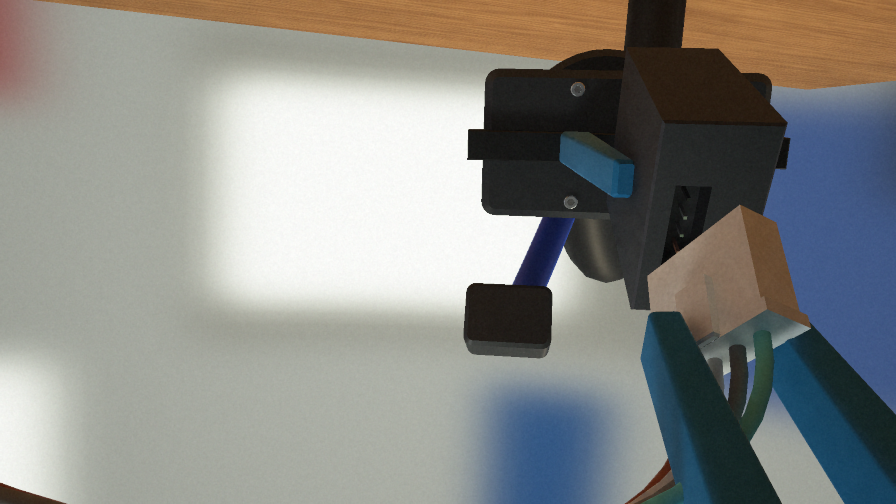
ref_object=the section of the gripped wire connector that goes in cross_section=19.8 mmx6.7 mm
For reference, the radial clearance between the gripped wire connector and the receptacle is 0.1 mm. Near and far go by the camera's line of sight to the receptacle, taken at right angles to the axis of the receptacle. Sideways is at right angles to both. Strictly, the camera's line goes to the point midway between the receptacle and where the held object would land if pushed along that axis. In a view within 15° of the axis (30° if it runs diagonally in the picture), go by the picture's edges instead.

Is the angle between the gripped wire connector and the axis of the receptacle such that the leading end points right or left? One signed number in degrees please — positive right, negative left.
+10
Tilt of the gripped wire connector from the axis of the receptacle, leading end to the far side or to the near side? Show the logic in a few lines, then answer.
If it were straight, the gripped wire connector would be seen about 34° from end-on
It's seen about 51° from end-on
Its tail end leans 51 - 34 = 17° to the far side, so its leading end points to the near side
Answer: Near side
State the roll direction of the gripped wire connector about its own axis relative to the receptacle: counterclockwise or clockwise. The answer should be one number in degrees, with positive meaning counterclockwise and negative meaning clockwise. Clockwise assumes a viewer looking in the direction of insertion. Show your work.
Across its leading end, its midline runs from (663, 281) to (757, 211)
Matched to the receptacle, that would run from (692, 287) to (725, 204)
So it's rolled about 29° clockwise
Answer: -29
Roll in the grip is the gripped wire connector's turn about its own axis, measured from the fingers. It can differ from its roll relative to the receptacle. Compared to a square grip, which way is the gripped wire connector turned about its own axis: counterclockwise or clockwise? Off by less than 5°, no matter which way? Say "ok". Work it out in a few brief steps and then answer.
Across its leading end, its midline runs from (663, 281) to (757, 211)
Square in the fingers, that would run from (689, 287) to (728, 204)
So it's rolled about 26° clockwise
Answer: Clockwise
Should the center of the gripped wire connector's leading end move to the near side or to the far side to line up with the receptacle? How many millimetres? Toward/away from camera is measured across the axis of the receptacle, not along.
15.9 mm to the far side
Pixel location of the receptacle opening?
(685, 230)
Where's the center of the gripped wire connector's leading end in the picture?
(707, 249)
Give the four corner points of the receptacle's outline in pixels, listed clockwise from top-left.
(675, 185), (712, 186), (693, 272), (659, 270)
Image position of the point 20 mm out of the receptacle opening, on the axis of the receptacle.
(707, 285)
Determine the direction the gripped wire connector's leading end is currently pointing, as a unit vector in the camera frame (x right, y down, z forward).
[0.11, -0.77, 0.63]
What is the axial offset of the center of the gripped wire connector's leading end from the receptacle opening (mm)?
32.6
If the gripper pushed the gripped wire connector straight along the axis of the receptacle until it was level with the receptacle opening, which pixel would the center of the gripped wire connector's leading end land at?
(668, 161)
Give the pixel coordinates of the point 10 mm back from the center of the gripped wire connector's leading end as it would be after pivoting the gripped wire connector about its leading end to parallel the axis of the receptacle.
(724, 286)
